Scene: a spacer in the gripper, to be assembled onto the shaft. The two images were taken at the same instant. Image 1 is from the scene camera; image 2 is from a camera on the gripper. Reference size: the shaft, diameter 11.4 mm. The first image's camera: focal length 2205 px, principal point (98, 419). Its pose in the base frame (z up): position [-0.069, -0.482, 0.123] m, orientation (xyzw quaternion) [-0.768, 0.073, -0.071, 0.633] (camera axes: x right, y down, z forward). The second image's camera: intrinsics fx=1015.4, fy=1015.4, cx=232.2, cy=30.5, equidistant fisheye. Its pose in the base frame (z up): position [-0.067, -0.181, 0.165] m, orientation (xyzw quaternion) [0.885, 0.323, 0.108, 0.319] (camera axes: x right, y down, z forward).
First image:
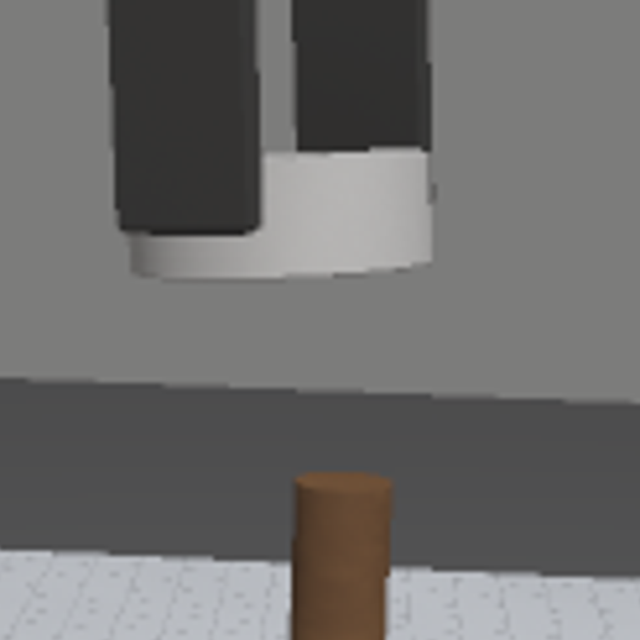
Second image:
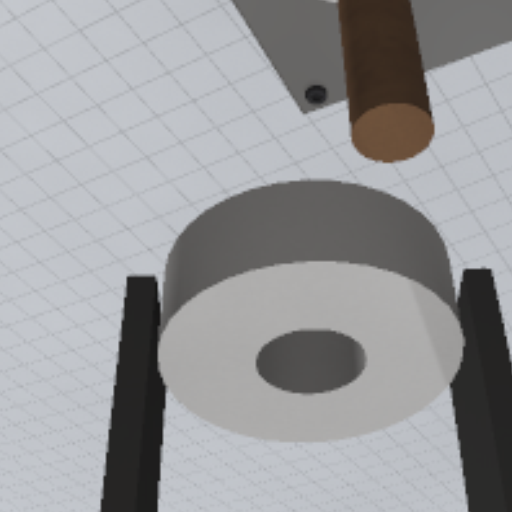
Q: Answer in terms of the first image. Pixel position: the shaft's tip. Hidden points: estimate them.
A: (343, 481)

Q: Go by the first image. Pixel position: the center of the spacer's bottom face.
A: (279, 267)

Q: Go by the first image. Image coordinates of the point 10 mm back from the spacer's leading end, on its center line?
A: (277, 175)

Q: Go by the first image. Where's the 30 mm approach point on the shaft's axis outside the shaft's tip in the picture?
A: (354, 222)

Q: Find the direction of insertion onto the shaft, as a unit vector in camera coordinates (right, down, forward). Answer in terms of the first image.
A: [-0.02, 0.98, 0.19]

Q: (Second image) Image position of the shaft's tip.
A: (392, 133)

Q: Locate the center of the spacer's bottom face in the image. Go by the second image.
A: (307, 281)

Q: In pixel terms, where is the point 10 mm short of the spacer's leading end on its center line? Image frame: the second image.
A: (310, 349)

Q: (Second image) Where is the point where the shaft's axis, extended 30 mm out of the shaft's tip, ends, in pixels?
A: (416, 316)

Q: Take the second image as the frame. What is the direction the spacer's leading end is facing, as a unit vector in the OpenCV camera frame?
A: [0.02, -0.57, 0.82]

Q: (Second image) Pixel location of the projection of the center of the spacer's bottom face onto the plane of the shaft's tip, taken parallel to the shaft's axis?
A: (300, 125)

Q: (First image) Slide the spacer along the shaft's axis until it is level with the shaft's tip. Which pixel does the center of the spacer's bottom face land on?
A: (272, 497)

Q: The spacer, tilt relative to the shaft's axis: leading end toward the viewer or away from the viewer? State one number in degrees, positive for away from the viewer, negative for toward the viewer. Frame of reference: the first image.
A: -2

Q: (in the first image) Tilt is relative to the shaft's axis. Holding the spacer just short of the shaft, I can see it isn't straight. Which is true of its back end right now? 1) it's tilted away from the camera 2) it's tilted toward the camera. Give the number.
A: 1

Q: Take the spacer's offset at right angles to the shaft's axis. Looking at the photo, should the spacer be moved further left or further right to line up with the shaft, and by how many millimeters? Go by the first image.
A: Further right, 8.1 mm

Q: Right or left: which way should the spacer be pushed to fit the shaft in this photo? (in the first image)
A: It should be pushed to the right.

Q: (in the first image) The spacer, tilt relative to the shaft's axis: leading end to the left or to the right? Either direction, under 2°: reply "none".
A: Right

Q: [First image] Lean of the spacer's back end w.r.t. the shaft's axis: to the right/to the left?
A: Left

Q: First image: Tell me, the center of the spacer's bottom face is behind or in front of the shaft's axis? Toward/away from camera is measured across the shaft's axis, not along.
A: In front

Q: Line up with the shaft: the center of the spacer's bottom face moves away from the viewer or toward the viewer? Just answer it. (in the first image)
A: Away

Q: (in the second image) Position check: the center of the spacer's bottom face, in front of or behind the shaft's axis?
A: In front

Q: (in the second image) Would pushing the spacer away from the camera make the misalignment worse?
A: No

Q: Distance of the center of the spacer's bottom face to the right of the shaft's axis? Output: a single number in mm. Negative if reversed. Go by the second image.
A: -12.3
